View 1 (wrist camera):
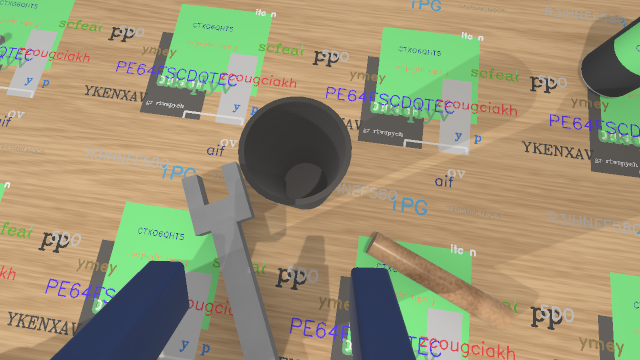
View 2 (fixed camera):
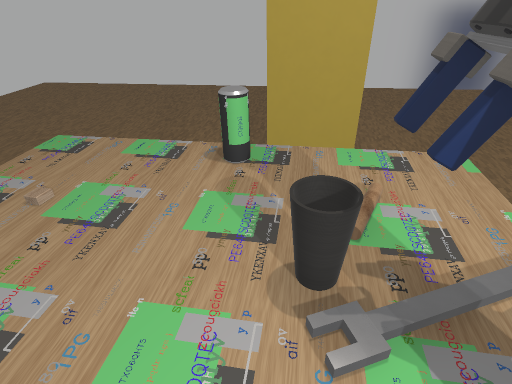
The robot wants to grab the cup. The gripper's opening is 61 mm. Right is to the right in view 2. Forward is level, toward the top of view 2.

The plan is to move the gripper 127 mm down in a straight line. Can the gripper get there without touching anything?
Yes.
